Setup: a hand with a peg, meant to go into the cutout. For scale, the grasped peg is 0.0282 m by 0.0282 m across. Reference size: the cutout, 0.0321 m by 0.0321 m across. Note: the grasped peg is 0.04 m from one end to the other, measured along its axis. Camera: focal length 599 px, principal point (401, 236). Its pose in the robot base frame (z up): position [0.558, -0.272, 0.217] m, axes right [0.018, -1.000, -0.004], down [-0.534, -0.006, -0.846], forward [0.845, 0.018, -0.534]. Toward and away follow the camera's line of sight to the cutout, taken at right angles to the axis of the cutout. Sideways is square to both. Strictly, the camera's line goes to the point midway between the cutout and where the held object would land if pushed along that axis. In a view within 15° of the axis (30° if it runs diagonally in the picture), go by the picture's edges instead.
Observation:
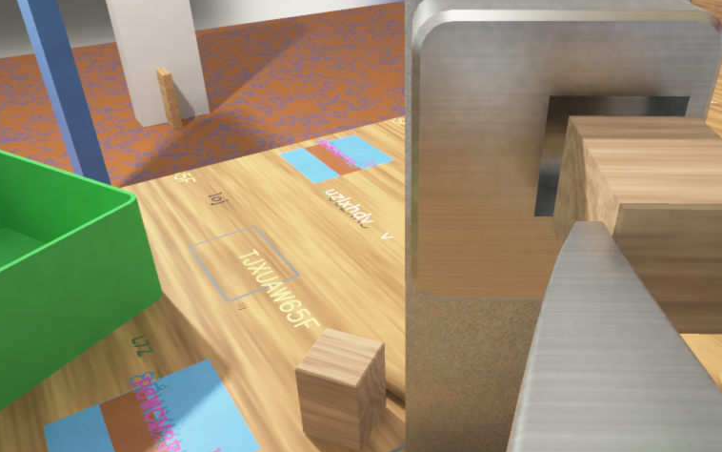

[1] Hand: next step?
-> It's lined up and straight, so slide it straight in.
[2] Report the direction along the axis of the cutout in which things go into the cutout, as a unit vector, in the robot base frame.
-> [1.00, 0.00, 0.00]
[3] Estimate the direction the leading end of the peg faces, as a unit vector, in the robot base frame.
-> [1.00, 0.00, 0.01]
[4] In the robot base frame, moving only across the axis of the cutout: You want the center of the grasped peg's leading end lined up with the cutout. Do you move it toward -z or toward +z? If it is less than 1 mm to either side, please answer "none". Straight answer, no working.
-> none
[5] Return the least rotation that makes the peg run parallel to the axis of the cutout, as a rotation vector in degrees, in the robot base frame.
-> [0, 0, 0]
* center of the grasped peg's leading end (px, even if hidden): (620, 172)
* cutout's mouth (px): (607, 159)
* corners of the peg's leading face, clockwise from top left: (571, 117), (693, 118), (664, 222), (554, 221)
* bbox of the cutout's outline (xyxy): [533, 95, 690, 217]
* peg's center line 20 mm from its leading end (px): (648, 217)
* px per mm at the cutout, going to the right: 4.3
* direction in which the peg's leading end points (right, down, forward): [0.02, -0.54, 0.84]
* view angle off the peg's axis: 32 deg
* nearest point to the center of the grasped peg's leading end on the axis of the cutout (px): (617, 175)
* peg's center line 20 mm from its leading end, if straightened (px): (648, 216)
